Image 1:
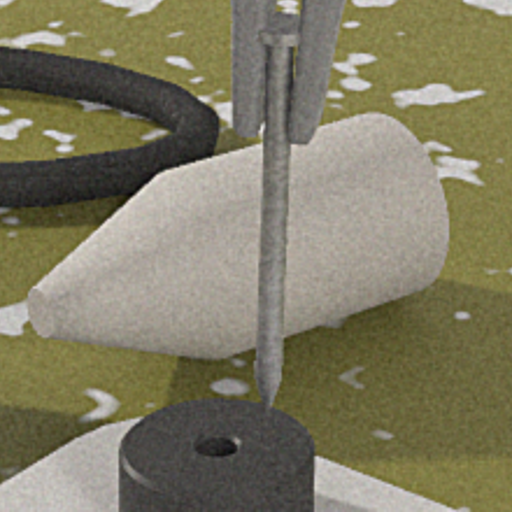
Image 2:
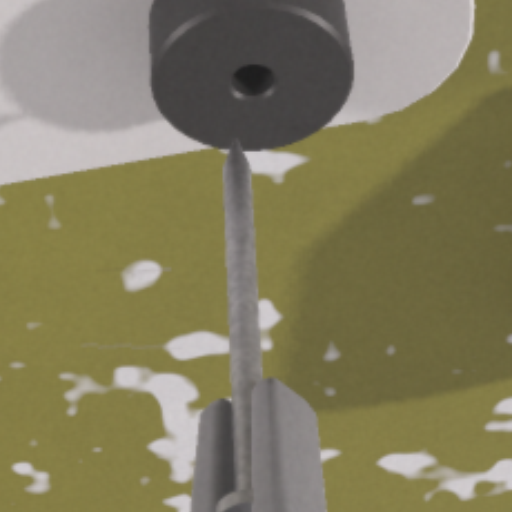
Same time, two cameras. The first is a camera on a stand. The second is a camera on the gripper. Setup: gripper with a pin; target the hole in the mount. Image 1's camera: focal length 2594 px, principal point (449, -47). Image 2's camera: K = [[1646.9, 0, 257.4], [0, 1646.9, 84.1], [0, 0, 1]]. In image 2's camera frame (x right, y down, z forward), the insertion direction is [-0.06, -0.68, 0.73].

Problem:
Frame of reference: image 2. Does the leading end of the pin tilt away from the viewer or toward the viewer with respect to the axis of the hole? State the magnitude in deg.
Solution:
1° toward
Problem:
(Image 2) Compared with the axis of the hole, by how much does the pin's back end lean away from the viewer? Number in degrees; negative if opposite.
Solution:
+1
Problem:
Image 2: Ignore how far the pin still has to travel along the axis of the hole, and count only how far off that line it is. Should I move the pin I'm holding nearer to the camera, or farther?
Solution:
I should move it nearer.
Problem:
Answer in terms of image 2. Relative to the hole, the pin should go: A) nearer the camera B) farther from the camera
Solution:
A
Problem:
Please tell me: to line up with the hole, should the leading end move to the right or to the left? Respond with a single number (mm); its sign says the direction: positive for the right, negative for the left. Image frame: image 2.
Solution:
+2
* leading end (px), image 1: (266, 412)
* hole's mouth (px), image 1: (217, 444)
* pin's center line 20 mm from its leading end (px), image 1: (274, 203)
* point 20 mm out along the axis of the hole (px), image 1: (218, 235)
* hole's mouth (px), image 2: (253, 82)
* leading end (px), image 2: (235, 139)
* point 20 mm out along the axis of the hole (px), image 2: (269, 266)
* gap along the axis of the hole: 2 mm
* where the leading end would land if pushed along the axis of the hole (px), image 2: (233, 120)
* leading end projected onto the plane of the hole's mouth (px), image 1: (266, 435)
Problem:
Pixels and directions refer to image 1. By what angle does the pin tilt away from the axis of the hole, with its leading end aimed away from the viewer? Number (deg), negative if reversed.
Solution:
0
